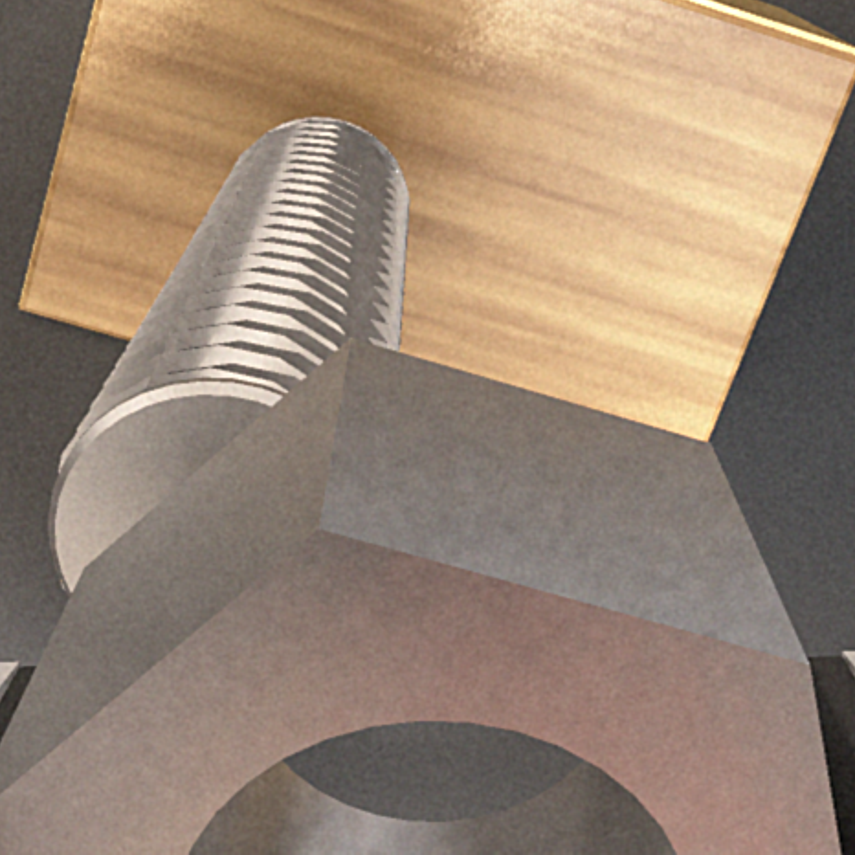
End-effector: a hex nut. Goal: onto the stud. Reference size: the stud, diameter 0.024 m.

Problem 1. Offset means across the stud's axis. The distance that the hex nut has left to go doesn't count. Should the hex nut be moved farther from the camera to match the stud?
No

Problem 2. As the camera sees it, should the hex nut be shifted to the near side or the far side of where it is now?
the near side

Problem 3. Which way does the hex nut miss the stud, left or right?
right

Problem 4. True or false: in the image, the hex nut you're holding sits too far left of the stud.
False
